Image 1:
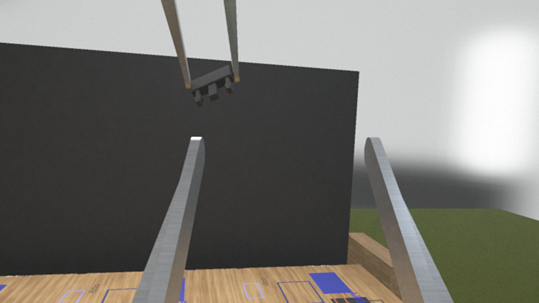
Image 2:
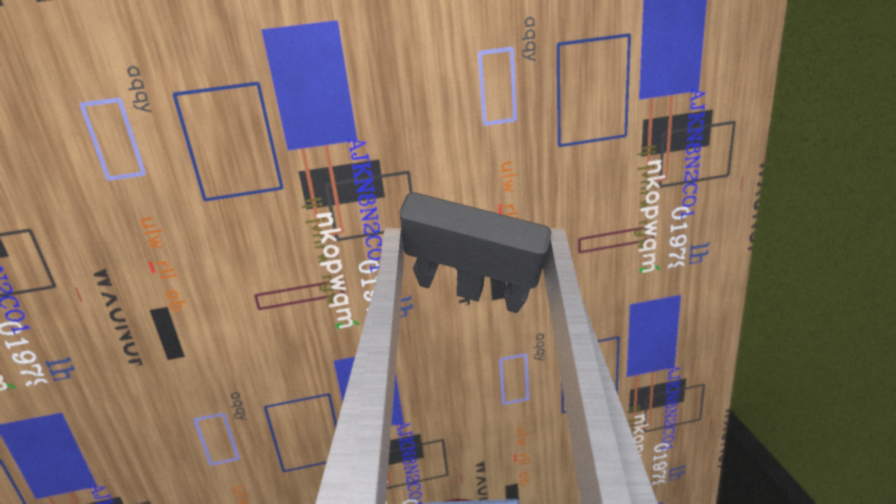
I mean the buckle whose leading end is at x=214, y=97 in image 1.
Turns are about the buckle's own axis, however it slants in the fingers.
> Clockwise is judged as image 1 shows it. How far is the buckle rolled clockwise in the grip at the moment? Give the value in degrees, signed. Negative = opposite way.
-17.5

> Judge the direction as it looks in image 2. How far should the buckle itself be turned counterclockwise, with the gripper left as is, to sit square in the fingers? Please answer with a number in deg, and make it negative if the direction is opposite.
17.5

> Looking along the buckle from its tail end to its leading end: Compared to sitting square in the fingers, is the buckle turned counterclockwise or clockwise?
clockwise

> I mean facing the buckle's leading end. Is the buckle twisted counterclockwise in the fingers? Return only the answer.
yes
